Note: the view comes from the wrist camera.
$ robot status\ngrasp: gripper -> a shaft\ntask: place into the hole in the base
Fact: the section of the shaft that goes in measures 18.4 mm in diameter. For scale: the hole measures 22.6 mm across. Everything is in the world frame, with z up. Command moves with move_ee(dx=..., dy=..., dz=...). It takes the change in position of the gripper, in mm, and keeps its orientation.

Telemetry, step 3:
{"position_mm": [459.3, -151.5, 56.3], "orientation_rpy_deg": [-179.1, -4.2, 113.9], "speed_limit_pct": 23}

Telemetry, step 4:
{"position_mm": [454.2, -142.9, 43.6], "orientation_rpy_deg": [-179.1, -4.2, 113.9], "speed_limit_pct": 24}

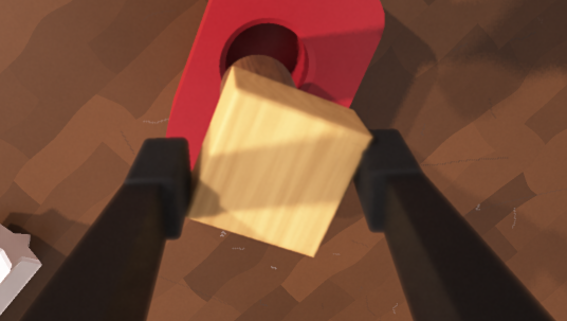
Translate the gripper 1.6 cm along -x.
move_ee(dx=-16.0, dy=0.0, dz=0.0)

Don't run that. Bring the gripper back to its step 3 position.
move_ee(dx=5.1, dy=-8.6, dz=12.7)
